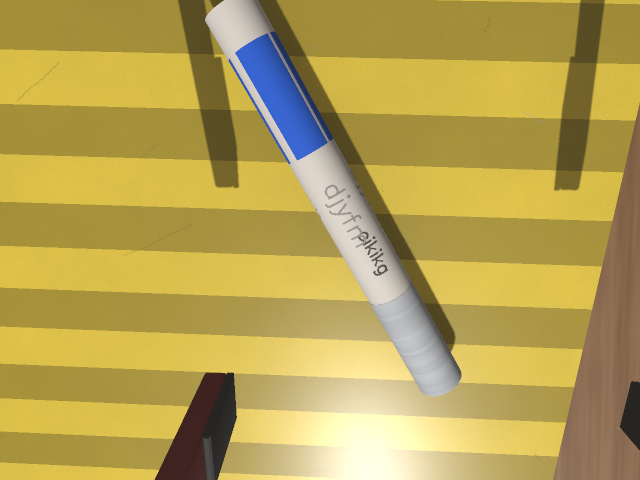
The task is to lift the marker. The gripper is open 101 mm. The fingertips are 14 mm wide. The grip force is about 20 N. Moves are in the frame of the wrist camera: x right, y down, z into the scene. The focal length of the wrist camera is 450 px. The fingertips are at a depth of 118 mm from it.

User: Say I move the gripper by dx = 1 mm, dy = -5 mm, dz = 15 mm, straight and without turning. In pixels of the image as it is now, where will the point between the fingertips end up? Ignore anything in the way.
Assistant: [416, 365]

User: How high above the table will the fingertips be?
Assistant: 33 mm

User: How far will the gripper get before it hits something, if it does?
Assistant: All the way

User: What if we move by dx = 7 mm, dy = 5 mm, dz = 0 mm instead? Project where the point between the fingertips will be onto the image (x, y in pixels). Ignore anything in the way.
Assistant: [454, 419]

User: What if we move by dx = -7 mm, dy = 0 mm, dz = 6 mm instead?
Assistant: [397, 391]

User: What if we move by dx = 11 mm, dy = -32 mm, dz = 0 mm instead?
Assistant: [468, 278]

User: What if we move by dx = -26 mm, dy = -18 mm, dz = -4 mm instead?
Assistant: [326, 333]
